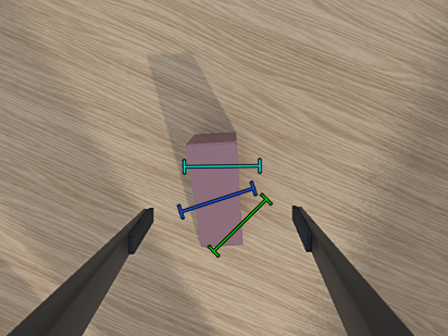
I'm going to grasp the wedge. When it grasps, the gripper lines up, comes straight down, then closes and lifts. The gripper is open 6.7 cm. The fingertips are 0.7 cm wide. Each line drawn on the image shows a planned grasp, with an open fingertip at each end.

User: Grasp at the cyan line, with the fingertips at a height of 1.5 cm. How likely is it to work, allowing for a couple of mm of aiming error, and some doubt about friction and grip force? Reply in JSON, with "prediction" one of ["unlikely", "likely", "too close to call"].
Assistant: {"prediction": "likely"}
